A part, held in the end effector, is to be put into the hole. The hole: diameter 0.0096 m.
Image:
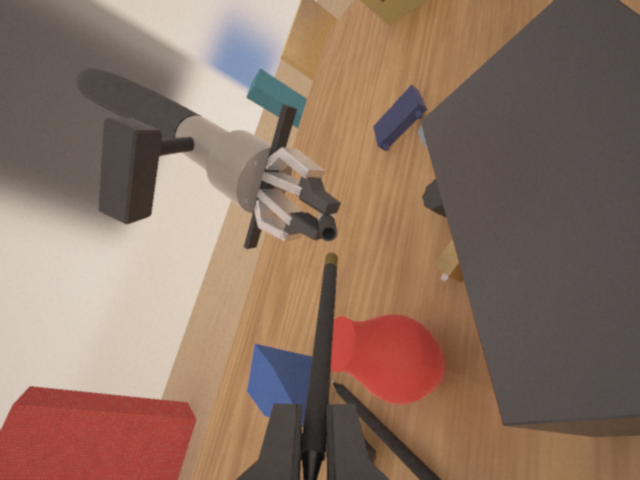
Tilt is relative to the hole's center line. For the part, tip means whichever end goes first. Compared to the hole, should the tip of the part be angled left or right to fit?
Left.

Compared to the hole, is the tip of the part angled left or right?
Right.

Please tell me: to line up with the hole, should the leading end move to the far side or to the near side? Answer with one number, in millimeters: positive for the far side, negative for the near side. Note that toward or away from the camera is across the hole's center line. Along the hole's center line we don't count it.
-4

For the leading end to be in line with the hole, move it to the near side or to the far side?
Near side

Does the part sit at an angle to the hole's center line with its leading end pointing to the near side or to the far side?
Near side

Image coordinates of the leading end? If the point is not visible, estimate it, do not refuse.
(331, 257)

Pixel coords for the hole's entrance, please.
(328, 233)

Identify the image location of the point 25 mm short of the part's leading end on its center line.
(329, 280)

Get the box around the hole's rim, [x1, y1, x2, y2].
[322, 227, 335, 239]

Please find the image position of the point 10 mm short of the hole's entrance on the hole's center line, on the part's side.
(329, 239)

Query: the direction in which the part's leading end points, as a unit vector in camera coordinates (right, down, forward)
[0.08, -0.48, 0.87]

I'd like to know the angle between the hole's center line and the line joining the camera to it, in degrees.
25

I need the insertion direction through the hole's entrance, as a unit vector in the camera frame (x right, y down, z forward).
[-0.04, -0.43, 0.90]

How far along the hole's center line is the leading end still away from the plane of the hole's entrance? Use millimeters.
28 mm

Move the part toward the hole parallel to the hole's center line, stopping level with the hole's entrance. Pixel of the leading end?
(328, 238)
